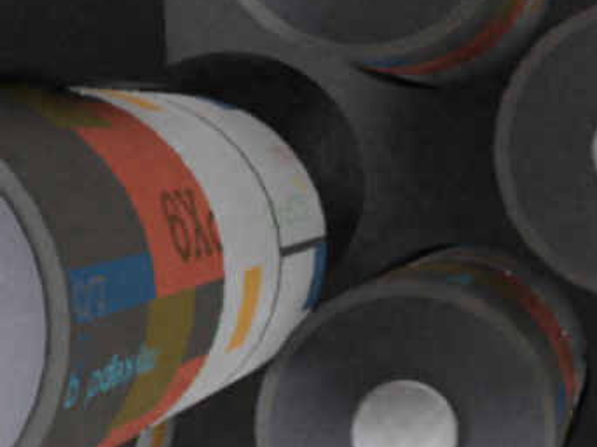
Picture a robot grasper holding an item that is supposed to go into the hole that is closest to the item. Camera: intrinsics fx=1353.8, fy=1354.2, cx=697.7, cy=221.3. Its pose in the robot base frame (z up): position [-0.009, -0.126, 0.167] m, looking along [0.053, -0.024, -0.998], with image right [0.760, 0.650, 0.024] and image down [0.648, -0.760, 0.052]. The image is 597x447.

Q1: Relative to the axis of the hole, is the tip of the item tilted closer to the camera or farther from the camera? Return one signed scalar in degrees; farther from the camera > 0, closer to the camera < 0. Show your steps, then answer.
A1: If it were straight, the item would be seen about 20° from end-on
It's seen about 21° from end-on
Its tail end leans 21 - 20 = 1° farther from the camera, so its tip points closer to the camera
Answer: -1

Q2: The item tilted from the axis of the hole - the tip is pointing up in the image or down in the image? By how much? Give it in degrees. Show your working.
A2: Tip at (180,242)
20 mm back along its center line: (78,265)
If it were straight, that would be at (83,260)
The difference has a component of 4.0 px down in the image
At about 13.58 px/mm, that's 4.0 / 13.58 = 0.3 mm
Its tail end leans asin(0.3 / 20) = 1° that way, so its tip points up in the image
Answer: up, 1 degree

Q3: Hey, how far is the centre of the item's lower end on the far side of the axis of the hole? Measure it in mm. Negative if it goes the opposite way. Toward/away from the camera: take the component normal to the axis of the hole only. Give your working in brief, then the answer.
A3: Tip at (180,242), hole at (233,182)
Gap along the axis ≈ 25.9 mm
Pushed straight in, it lands at (266,226)
Its miss has a component of 26.6 px closer to the camera
Scale that way ≈ 9.36 px/mm
Offset = 26.6 / 9.36 = 2.8 mm
Answer: -2.8

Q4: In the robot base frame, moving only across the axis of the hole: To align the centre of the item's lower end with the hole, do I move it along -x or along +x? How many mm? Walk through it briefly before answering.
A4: Move down in the image ≈ -5.0 mm, along [0.74, -0.67, 0.00]
Move farther from the camera ≈ 2.8 mm, along [-0.67, -0.74, 0.00]
x: -5.0 × 0.74 + 2.8 × -0.67 = -5.6 mm
Answer: -x, 5.6 mm

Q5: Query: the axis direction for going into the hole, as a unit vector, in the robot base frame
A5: [0.00, 0.00, -1.00]

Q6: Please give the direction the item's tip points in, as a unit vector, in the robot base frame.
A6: [0.00, 0.02, -1.00]

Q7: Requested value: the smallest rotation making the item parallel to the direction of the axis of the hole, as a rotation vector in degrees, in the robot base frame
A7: [-1, 0, 0]

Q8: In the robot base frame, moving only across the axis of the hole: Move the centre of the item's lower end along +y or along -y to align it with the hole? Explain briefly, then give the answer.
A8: Move down in the image ≈ -5.0 mm, along [0.74, -0.67, 0.00]
Move farther from the camera ≈ 2.8 mm, along [-0.67, -0.74, 0.00]
y: -5.0 × -0.67 + 2.8 × -0.74 = 1.3 mm
Answer: +y
